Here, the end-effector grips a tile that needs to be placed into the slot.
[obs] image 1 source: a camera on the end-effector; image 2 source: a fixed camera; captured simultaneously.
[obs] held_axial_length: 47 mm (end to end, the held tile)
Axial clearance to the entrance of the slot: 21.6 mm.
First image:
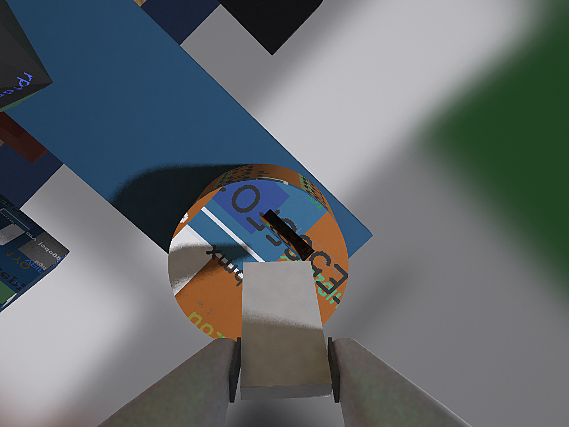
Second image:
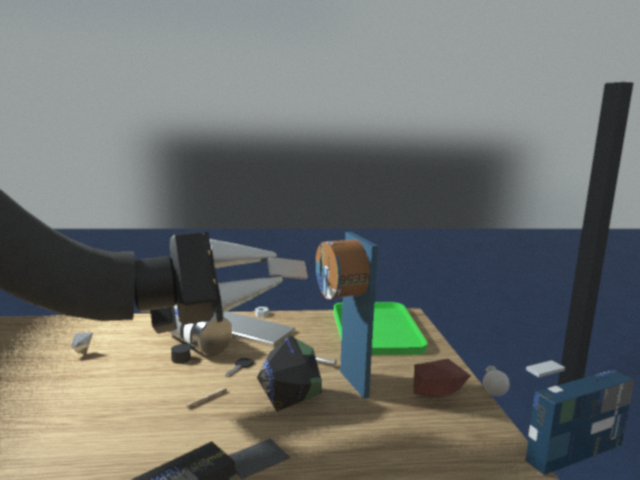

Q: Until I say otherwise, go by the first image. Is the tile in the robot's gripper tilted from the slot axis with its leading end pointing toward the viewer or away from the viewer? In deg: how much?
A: toward, 17 deg
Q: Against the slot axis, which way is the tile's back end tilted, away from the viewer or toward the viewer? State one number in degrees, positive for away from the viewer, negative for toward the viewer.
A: +17
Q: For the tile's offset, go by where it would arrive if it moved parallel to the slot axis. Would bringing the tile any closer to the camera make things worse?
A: No
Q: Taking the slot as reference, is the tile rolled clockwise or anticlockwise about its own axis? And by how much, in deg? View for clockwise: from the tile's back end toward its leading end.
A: anticlockwise, 44 deg
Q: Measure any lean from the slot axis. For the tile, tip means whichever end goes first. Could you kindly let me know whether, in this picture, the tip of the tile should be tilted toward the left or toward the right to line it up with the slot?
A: The tip should be tilted toward the right.
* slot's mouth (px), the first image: (287, 235)
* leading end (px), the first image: (276, 267)
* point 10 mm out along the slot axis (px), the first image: (287, 244)
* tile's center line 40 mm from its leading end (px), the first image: (284, 367)
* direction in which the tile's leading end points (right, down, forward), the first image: [-0.06, -0.51, 0.86]
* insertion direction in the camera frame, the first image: [-0.01, -0.24, 0.97]
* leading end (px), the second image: (305, 270)
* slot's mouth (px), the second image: (320, 267)
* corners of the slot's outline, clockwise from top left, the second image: (320, 257), (322, 258), (321, 277), (319, 275)
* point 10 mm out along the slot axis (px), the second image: (312, 268)
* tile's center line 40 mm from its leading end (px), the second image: (274, 266)
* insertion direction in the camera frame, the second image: [0.93, -0.07, 0.37]
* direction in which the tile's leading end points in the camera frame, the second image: [0.82, 0.12, 0.56]
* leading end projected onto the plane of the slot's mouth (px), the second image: (322, 268)
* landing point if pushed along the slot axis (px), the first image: (277, 245)
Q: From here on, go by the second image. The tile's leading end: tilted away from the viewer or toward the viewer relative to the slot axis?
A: away
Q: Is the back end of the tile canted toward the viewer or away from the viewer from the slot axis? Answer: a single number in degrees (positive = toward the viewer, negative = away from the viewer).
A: +14
